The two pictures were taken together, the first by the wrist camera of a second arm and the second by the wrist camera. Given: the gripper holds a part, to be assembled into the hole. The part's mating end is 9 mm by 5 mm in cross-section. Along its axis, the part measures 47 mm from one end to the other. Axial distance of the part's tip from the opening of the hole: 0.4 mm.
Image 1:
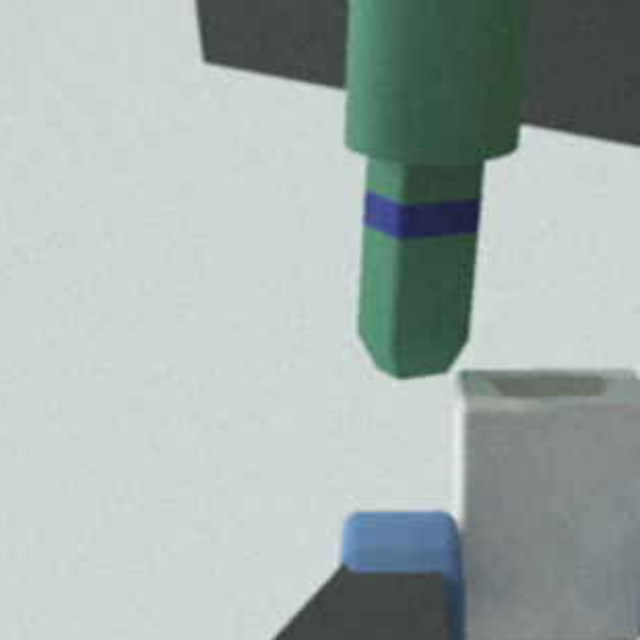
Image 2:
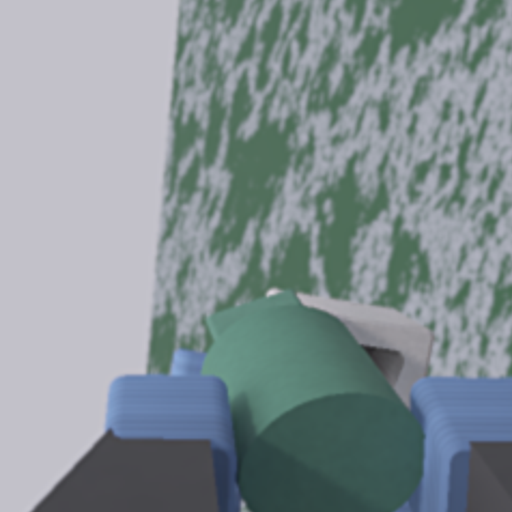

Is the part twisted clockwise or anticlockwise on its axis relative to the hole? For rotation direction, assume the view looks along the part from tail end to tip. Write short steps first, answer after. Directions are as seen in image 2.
Across its tip, its midline runs from (225, 327) to (280, 309)
Matched to the hole, that would run from (224, 314) to (281, 323)
So it's rolled about 28° anticlockwise
Answer: Anticlockwise

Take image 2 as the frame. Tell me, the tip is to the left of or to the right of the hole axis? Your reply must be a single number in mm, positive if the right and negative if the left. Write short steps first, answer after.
Tip at (252, 318), hole at (352, 372)
Gap along the axis ≈ 0.4 mm
Pushed straight in, it lands at (252, 318)
Its miss has a component of 100.7 px to the left
Scale that way ≈ 10.11 px/mm
Offset = 100.7 / 10.11 = 10.0 mm
Answer: -10.0

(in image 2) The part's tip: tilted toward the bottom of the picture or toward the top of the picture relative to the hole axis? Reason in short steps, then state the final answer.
Tip at (252, 318)
30 mm back along its center line: (298, 402)
If it were straight, that would be at (280, 354)
The difference has a component of 48.7 px toward the bottom of the picture
At about 12.14 px/mm, that's 48.7 / 12.14 = 4.0 mm
Its tail end leans asin(4.0 / 30) = 8° that way, so its tip points toward the top of the picture
Answer: Up

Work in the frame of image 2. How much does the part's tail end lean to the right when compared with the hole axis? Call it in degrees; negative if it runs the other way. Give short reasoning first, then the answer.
Tip at (252, 318)
30 mm back along its center line: (298, 402)
If it were straight, that would be at (280, 354)
The difference has a component of 18.4 px to the right
At about 12.23 px/mm, that's 18.4 / 12.23 = 1.5 mm
Its tail end leans asin(1.5 / 30) = 3° that way, so its tip points to the left
Answer: 3

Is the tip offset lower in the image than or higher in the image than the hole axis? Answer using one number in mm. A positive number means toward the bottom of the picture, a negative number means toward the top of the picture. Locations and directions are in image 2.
-5.4

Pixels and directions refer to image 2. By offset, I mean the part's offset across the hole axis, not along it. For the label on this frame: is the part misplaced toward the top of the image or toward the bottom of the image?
Top
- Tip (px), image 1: (415, 369)
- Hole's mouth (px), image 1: (551, 386)
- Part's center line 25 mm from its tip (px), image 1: (438, 59)
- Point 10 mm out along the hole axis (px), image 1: (554, 261)
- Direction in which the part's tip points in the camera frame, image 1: [-0.07, 0.88, 0.47]
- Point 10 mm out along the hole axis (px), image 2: (366, 386)
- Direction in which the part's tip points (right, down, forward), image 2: [-0.06, -0.29, 0.96]
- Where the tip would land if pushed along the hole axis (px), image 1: (415, 374)

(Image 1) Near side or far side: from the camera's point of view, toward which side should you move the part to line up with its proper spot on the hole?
Near side

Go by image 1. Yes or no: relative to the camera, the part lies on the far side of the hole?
Yes
